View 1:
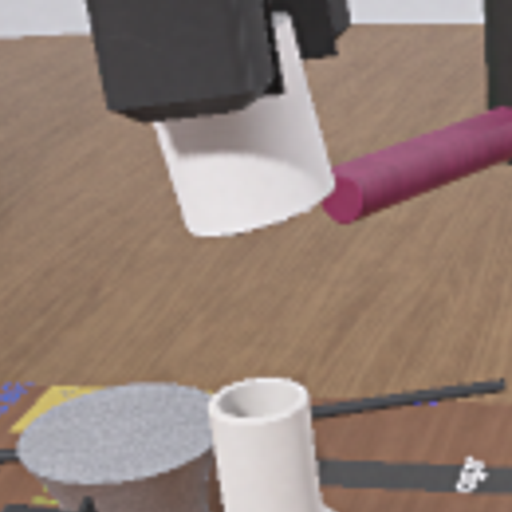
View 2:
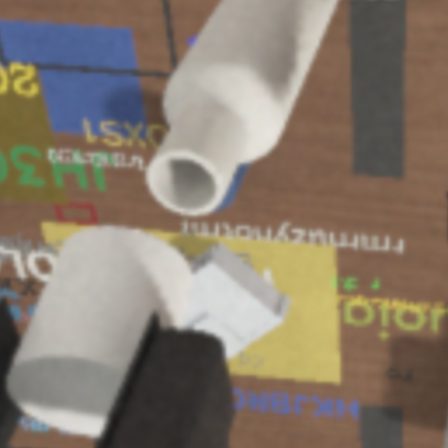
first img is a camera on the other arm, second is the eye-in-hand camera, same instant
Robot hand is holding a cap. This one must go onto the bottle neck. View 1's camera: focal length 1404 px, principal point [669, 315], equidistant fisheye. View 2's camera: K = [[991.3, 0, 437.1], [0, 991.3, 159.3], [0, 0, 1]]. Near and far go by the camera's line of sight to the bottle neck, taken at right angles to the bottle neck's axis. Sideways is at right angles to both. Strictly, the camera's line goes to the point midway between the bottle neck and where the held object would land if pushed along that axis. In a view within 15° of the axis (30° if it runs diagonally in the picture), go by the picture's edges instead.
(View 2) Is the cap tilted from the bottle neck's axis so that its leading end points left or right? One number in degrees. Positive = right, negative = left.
-8
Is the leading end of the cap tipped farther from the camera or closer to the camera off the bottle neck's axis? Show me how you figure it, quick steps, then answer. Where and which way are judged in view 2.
If it were straight, the cap would be seen about 46° from end-on
It's seen about 54° from end-on
Its tail end leans 54 - 46 = 8° farther from the camera, so its leading end points closer to the camera
=> Closer
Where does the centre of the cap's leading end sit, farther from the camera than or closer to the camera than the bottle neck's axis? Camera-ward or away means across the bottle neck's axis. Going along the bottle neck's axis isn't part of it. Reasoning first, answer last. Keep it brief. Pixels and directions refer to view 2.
View 2: leading end at [127, 268], bottle neck at [184, 184]
View 1: leading end at [261, 206], bottle neck at [258, 399]
Let g be the gap along the axis, d the offset away from view 2's camera, and s the offset to the right in view 2
s ≈ -1.3 mm
In view 2 it looks 11.9 mm out along the axis: 0.64 g + 0.77 d + 0.01 s = 11.9
In view 1 it looks 19.1 mm out along the axis: 0.91 g + 0.33 d - 0.27 s = 19.1
Solving: g = 21.5 mm, d = -2.4 mm
=> Closer
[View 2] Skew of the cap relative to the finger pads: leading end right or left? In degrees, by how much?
Left, 3 deg
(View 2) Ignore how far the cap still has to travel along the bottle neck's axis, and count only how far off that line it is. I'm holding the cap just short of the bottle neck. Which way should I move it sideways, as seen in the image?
Right.
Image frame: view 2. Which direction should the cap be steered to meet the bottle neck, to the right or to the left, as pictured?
It should be steered to the right.
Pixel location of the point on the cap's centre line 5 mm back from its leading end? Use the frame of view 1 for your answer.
[247, 160]
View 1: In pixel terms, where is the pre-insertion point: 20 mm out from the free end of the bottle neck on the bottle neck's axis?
[236, 221]
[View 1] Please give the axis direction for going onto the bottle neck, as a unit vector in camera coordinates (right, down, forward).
[0.00, 0.92, 0.39]
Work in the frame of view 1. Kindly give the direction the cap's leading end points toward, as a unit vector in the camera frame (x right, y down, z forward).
[0.19, 0.89, 0.41]
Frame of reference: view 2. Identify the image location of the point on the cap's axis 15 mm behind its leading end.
[89, 375]
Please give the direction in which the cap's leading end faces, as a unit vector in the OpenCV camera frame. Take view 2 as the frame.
[0.05, -0.70, 0.71]
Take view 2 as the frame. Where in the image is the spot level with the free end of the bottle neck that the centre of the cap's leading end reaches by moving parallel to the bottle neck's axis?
[183, 166]
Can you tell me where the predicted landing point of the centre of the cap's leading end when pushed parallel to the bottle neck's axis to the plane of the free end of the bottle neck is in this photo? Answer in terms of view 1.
[283, 400]
